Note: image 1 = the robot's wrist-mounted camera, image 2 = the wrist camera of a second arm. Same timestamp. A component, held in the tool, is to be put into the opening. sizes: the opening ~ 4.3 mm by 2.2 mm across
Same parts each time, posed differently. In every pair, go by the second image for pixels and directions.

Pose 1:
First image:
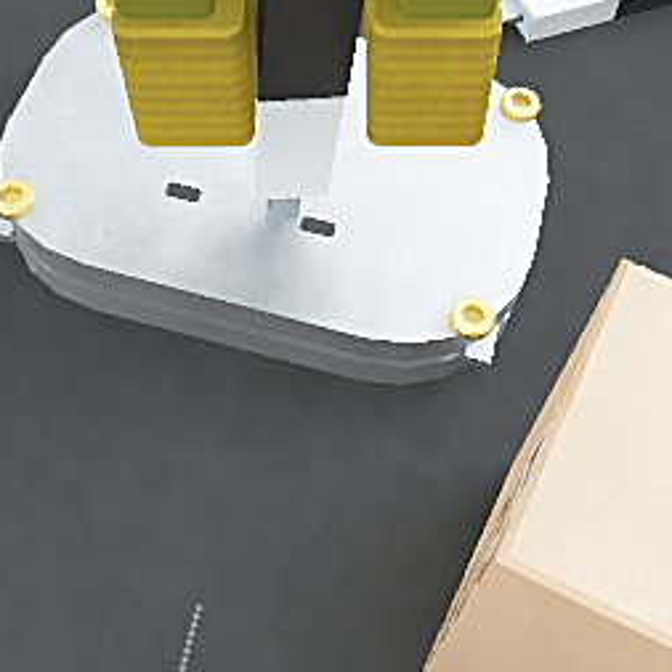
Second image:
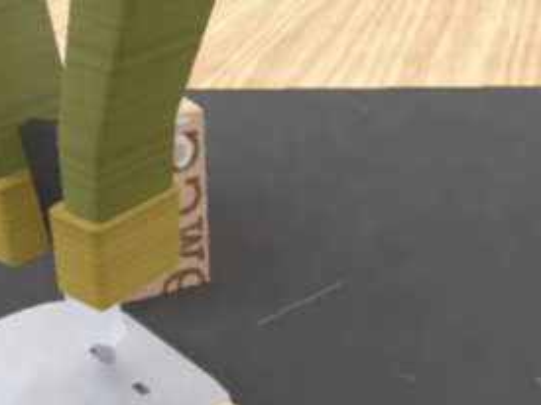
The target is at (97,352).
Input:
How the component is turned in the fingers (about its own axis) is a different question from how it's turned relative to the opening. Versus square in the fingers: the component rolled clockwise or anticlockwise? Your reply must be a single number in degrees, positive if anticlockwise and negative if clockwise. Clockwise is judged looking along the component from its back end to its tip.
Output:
12

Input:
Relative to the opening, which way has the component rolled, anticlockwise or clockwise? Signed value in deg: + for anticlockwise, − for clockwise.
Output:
27

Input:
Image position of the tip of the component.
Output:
(107,360)

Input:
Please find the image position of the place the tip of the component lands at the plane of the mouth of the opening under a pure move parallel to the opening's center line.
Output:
(107,361)

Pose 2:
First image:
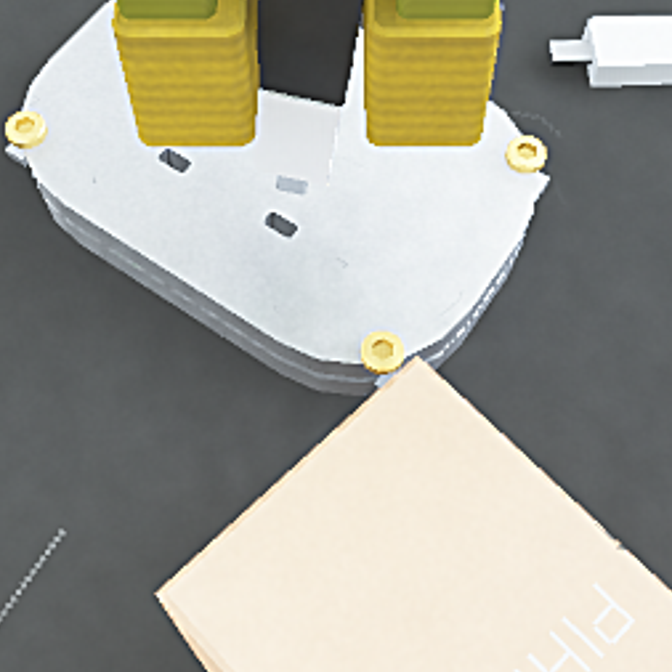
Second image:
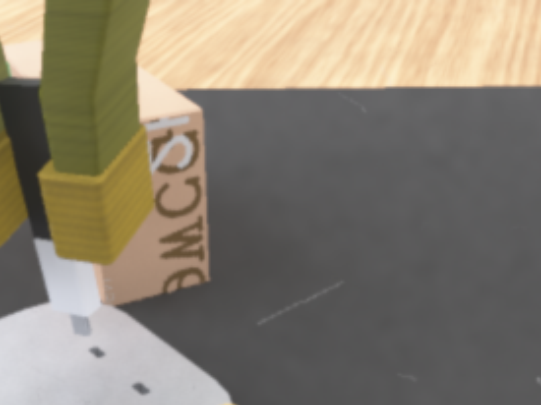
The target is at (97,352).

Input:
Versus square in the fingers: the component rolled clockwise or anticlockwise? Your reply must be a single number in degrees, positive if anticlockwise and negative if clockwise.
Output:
-11

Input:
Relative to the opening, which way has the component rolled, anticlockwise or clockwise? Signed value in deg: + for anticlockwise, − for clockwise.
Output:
23

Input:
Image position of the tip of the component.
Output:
(83,333)

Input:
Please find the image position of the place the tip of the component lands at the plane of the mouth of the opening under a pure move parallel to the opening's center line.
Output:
(86,356)

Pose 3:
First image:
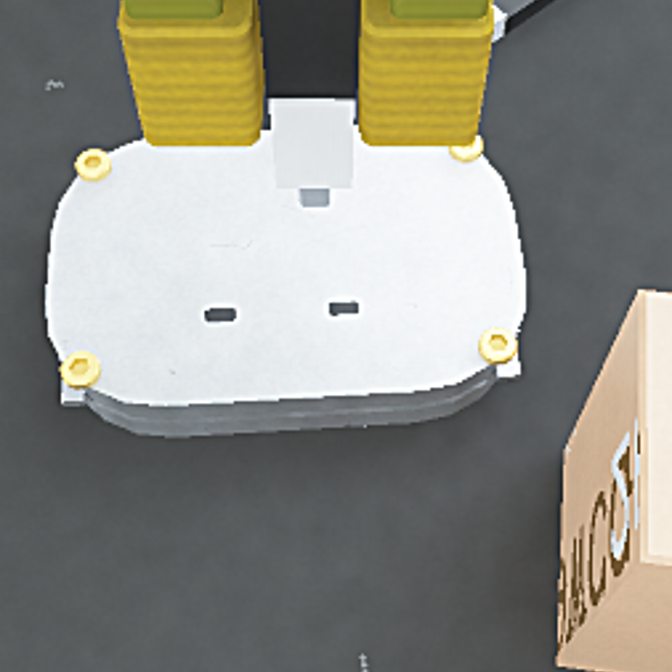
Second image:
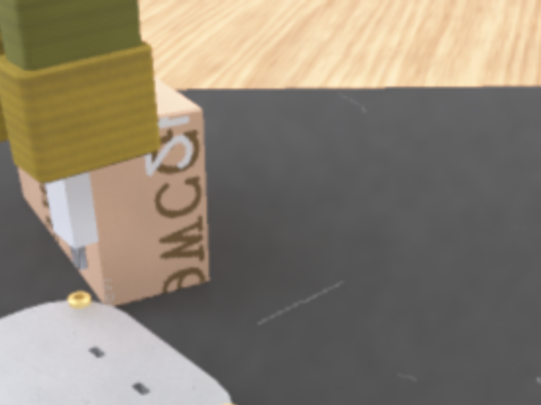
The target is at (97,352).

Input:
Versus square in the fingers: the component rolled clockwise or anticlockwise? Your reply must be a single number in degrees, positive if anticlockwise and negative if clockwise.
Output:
0

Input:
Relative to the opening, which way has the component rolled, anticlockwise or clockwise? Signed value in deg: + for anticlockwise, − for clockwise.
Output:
-4

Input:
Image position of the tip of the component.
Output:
(80,265)

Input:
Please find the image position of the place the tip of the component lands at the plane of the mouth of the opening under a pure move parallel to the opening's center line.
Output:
(95,363)

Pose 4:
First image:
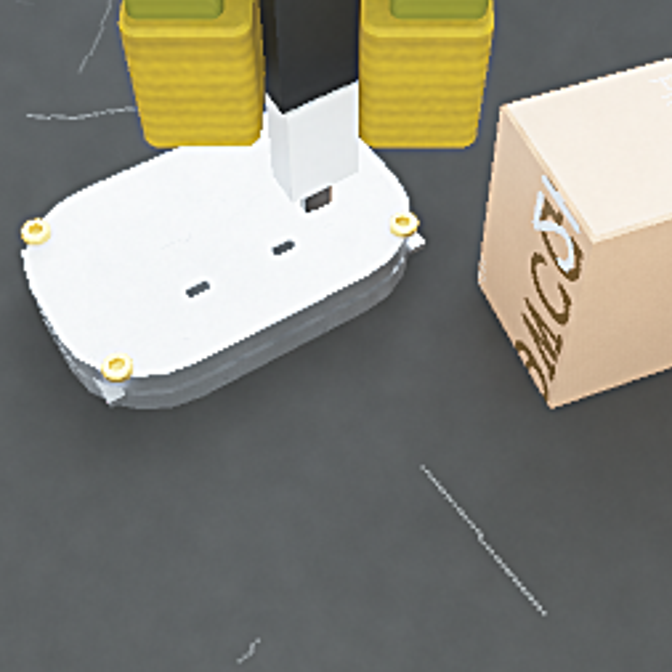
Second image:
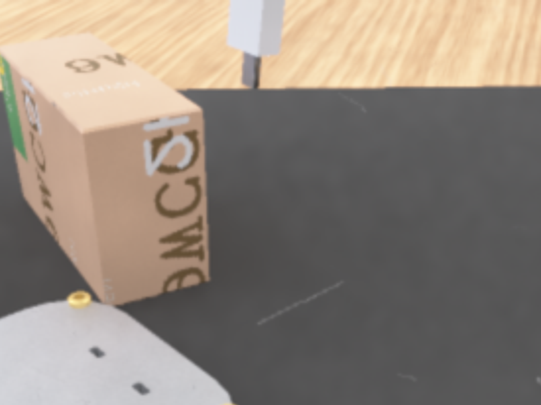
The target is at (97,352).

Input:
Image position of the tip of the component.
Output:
(249,85)

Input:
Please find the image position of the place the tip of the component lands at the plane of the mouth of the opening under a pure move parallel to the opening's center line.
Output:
(249,320)
